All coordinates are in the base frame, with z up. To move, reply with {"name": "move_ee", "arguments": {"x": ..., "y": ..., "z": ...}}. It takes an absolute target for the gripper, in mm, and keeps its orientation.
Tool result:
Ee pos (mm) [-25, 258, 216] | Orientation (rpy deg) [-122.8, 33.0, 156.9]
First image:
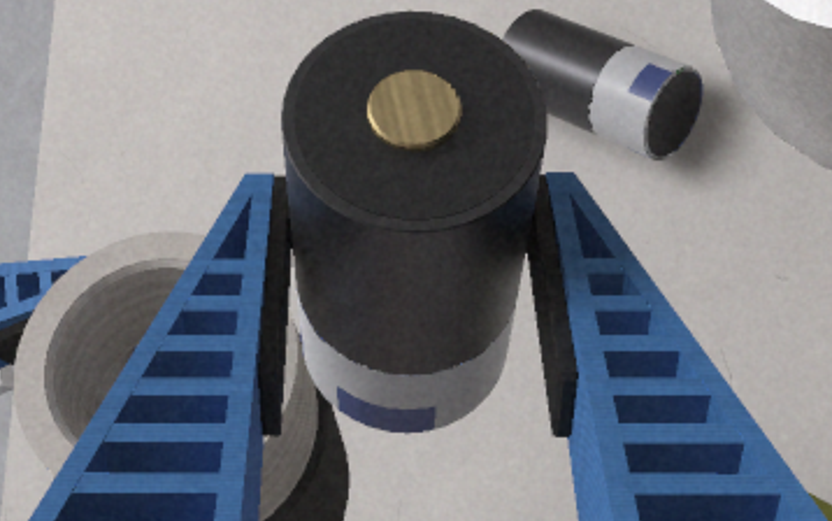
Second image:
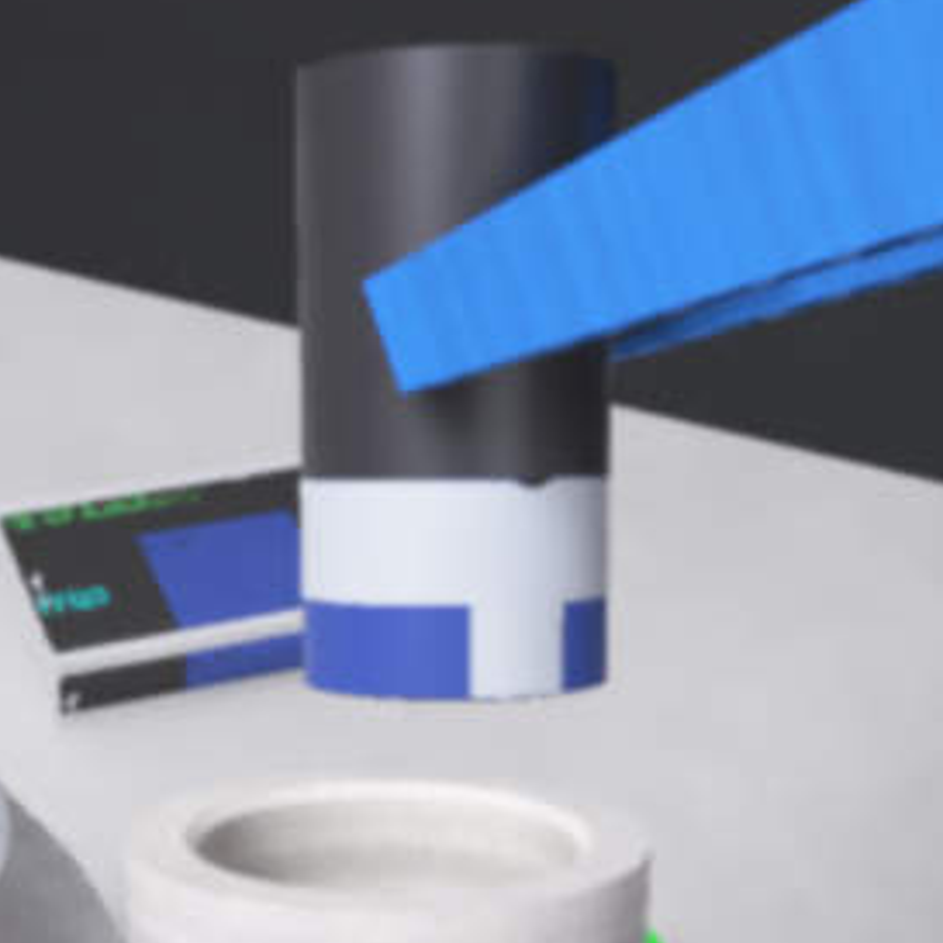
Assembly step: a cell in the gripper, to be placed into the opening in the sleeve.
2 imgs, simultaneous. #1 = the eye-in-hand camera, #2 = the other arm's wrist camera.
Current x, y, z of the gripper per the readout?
[-25, 258, 216]

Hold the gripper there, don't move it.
{"name": "move_ee", "arguments": {"x": -25, "y": 258, "z": 216}}
